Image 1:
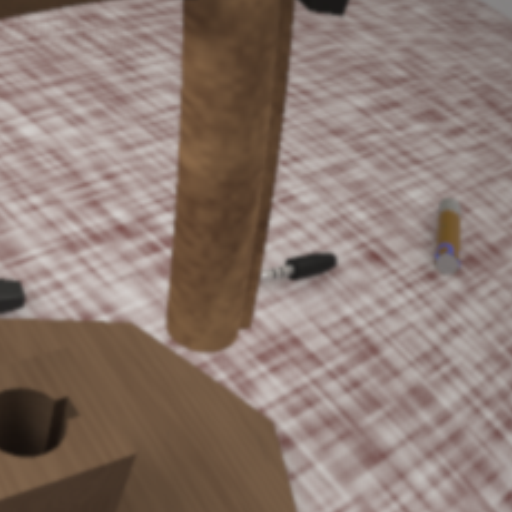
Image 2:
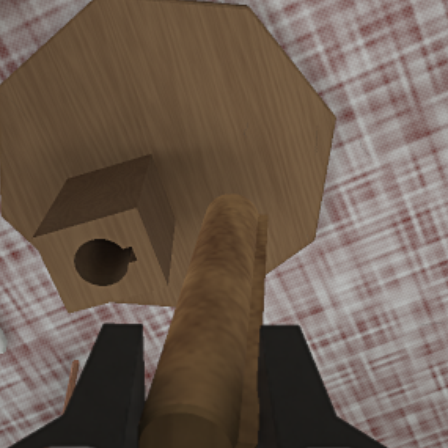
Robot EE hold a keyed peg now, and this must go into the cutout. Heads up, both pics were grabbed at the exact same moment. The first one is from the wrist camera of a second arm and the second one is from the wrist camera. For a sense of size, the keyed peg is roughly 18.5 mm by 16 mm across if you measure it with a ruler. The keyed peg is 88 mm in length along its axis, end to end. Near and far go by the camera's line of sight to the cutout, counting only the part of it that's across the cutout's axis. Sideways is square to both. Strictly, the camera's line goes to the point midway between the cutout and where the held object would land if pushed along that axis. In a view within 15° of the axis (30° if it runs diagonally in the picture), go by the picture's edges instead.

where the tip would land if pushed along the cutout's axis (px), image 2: (231, 210)
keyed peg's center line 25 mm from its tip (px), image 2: (224, 256)
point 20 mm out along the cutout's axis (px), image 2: (89, 300)
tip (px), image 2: (232, 217)
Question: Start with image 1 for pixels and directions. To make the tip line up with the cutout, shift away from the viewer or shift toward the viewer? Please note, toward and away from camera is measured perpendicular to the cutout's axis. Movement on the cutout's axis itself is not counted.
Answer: toward
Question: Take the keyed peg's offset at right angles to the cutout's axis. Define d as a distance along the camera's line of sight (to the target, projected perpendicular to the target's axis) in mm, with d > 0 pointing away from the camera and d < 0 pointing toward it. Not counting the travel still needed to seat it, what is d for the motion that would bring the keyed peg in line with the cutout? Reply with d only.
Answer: -33.0
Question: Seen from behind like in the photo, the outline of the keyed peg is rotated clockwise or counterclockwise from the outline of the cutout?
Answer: clockwise
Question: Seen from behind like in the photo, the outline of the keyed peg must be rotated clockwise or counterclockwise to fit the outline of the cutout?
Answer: counterclockwise
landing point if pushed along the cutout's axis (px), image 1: (196, 346)
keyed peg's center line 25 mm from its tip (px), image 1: (213, 233)
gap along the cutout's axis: 5.1 mm
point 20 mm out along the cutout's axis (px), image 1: (34, 350)
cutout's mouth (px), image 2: (101, 262)
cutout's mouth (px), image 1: (23, 421)
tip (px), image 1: (201, 329)
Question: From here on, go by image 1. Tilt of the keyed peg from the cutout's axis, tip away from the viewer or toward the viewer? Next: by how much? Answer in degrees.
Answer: 0.3° toward
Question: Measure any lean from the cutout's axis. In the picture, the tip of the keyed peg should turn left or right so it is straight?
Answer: left
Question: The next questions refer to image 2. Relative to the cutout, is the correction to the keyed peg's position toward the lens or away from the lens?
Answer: Away from the lens
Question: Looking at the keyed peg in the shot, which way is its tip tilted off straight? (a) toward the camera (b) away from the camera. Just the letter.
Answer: b
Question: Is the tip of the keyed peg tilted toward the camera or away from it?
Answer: away
